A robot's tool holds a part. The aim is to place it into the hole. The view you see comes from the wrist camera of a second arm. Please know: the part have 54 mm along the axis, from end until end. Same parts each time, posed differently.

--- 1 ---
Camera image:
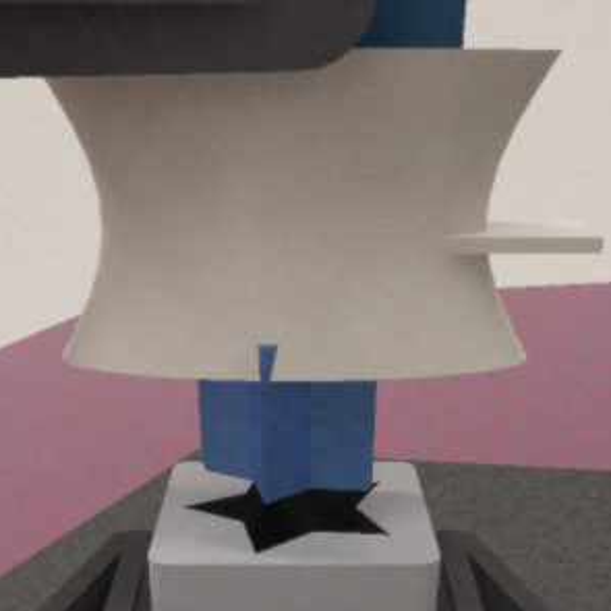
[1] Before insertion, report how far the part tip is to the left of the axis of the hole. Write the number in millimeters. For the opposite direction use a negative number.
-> 0
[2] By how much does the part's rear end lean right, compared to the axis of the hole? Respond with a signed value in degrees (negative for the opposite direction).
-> 0.0
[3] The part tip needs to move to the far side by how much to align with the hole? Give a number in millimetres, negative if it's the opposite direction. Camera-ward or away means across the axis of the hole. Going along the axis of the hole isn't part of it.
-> 0
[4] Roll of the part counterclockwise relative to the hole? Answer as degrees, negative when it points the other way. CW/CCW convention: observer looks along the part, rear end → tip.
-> 0.0

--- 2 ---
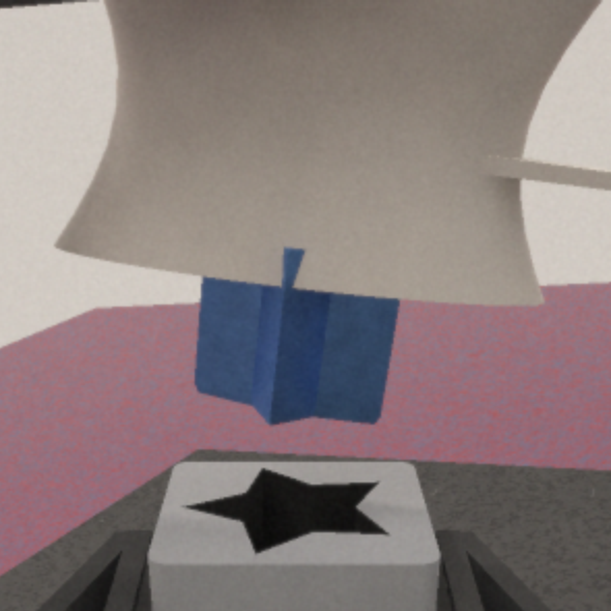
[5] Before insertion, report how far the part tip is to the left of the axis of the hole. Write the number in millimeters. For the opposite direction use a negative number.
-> 0
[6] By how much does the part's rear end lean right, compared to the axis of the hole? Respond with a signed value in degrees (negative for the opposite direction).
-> 7.0
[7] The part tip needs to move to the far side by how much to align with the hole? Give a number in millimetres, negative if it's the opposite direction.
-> 3
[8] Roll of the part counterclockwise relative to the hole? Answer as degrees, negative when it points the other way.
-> 5.6

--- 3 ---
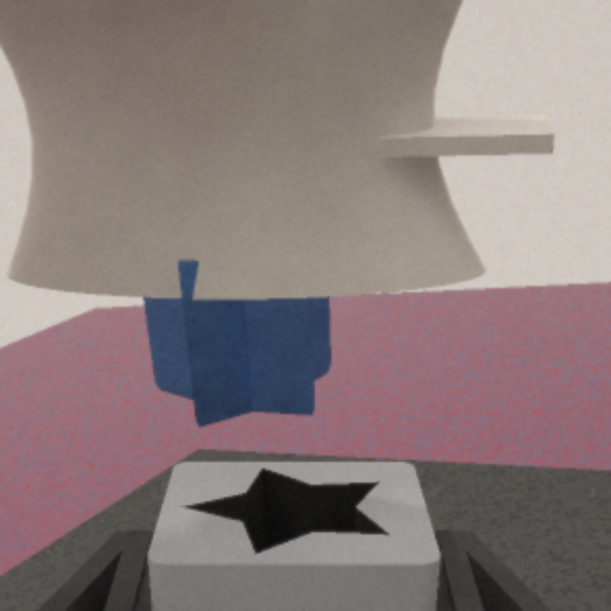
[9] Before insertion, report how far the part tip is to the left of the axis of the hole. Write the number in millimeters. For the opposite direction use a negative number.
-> 5
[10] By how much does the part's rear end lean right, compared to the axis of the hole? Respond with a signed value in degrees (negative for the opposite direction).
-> -2.9
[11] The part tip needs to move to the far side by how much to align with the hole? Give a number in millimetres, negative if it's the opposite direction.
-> 0
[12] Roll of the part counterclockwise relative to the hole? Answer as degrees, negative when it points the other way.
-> -9.7

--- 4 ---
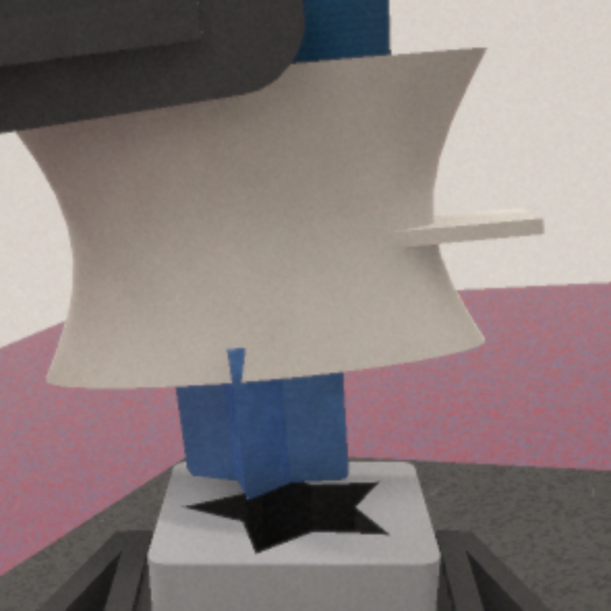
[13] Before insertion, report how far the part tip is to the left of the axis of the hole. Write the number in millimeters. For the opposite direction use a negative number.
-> 2
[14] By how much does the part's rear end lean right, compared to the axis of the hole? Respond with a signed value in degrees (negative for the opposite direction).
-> -4.8
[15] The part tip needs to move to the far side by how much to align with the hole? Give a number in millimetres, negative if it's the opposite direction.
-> -5
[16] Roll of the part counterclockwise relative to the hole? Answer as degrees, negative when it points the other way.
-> 1.4
